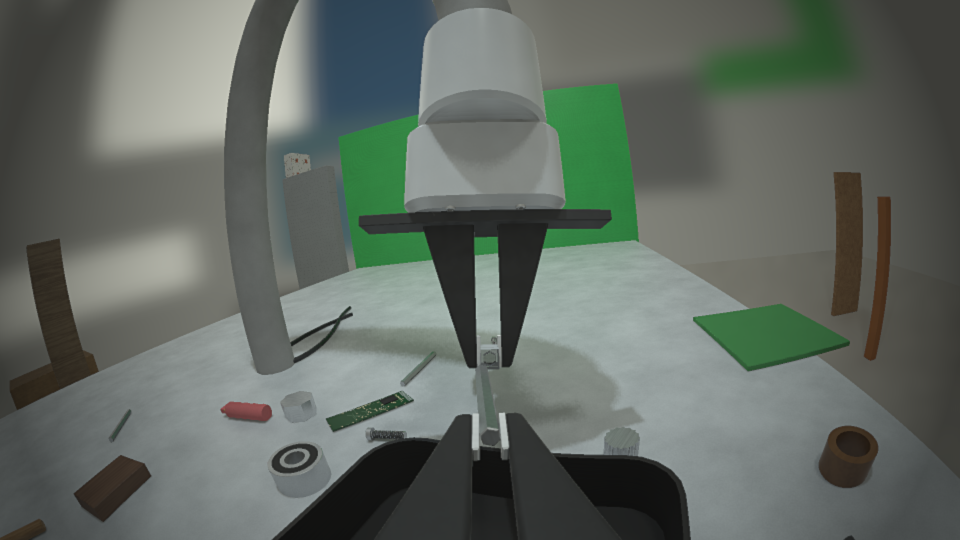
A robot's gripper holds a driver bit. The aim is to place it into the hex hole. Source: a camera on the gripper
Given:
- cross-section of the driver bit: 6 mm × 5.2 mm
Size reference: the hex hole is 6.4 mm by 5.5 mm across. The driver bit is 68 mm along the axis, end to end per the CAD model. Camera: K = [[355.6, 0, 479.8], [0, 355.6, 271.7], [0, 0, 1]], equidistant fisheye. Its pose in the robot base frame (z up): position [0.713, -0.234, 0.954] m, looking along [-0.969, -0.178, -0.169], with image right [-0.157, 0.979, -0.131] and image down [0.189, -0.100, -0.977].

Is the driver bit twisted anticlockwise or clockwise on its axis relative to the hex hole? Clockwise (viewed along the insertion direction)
anticlockwise
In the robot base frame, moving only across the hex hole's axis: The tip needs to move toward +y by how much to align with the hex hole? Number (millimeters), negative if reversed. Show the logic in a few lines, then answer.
Move to the right ≈ 3.6 mm, along [-0.15, 0.98, -0.13]
Move toward the bottom of the picture ≈ -4.9 mm, along [0.29, -0.08, -0.95]
y: 3.6 × 0.98 + -4.9 × -0.08 = 3.9 mm
Answer: 3.9
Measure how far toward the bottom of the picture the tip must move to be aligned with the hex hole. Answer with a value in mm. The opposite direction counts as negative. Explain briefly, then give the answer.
Tip at [481, 370], hex hole at [489, 359]
Gap along the axis ≈ 0.4 mm
Pushed straight in, it lands at [481, 370]
Its miss has a component of 10.8 px toward the bottom of the picture
Scale that way ≈ 2.21 px/mm
Offset = 10.8 / 2.21 = 4.9 mm
Answer: -4.9
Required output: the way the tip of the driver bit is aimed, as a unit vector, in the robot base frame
[-0.96, -0.21, -0.18]
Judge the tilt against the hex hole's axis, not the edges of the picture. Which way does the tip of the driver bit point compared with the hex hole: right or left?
Left
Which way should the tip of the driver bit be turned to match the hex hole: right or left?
Right
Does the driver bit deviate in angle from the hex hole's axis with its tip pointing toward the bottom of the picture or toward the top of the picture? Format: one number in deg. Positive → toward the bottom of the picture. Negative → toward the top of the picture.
-5
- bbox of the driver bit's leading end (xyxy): [475, 364, 488, 376]
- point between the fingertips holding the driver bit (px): [488, 418]
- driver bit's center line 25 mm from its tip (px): [484, 387]
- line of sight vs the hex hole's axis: 8°
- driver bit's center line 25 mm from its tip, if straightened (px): [481, 381]
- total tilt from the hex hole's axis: 6°
